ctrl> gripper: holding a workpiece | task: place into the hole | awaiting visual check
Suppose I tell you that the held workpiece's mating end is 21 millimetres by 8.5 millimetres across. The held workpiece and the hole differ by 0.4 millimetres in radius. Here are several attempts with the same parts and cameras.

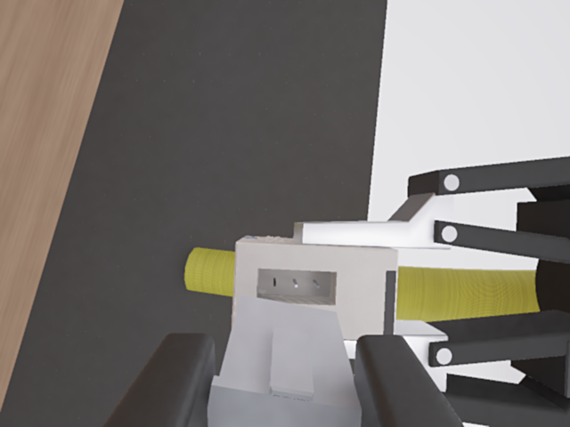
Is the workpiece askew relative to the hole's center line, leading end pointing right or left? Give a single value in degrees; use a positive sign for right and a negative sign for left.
1.8

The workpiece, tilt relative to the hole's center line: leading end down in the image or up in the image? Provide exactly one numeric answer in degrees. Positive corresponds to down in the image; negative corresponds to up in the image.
-14.5

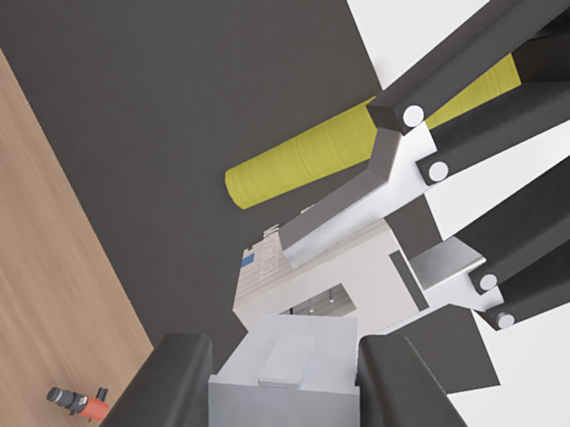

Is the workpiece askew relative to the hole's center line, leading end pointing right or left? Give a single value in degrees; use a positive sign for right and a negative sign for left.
11.0

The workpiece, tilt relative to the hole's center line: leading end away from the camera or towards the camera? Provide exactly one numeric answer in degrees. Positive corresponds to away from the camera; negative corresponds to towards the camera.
16.4

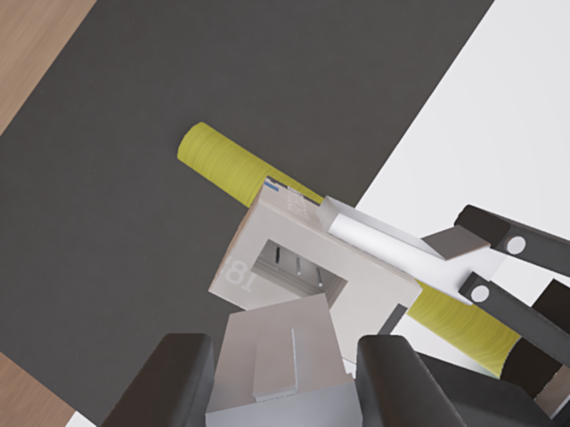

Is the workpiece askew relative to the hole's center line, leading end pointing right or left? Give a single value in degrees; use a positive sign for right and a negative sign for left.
-1.2

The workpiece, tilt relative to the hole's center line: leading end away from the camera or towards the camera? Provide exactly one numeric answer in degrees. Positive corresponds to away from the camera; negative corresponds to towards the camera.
0.0

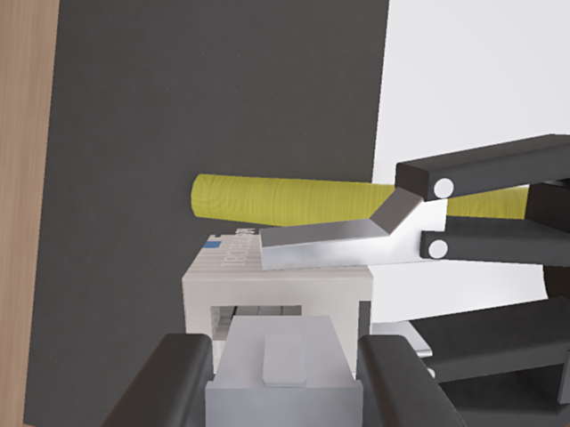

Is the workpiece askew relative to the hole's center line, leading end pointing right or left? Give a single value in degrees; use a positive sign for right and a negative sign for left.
-0.8

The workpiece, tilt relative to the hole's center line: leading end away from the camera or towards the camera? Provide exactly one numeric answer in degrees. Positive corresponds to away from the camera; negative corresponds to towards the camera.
8.5

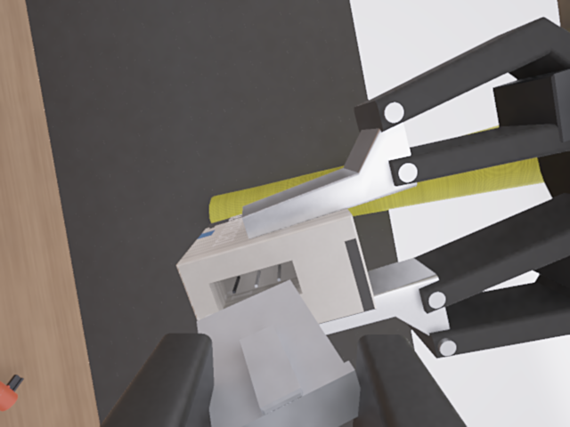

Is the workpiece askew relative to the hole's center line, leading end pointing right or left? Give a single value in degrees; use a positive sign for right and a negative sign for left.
-18.4

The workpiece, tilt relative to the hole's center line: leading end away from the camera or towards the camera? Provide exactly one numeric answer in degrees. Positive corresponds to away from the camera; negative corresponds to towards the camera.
-2.4

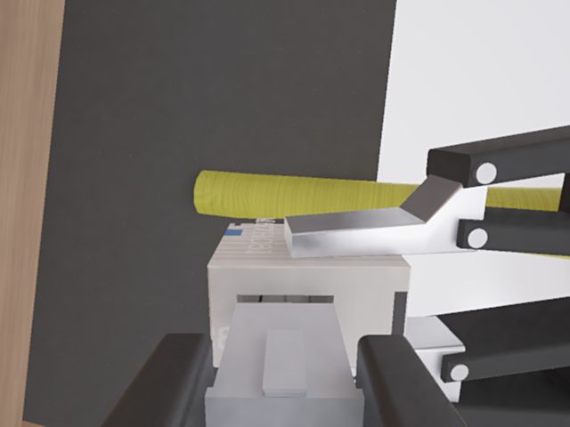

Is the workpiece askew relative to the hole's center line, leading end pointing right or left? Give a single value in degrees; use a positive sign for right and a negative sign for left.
0.0

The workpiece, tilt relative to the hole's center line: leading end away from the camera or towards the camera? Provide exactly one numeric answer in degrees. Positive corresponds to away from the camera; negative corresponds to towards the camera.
0.0

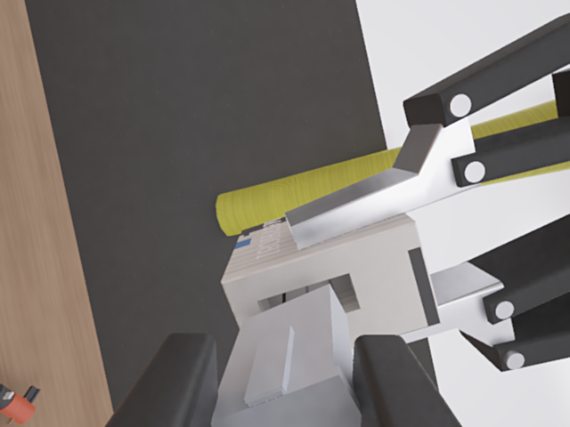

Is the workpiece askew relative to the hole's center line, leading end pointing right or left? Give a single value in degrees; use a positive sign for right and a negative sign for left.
5.0

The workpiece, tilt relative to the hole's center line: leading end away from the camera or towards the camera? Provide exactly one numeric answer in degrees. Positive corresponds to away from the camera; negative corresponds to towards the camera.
-1.3

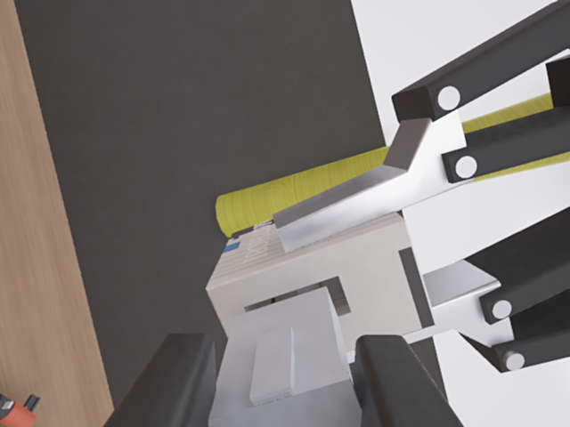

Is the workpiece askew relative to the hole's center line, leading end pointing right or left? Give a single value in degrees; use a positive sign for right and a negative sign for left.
0.9

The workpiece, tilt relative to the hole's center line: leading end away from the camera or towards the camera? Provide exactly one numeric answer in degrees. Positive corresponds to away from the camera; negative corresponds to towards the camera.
-1.8
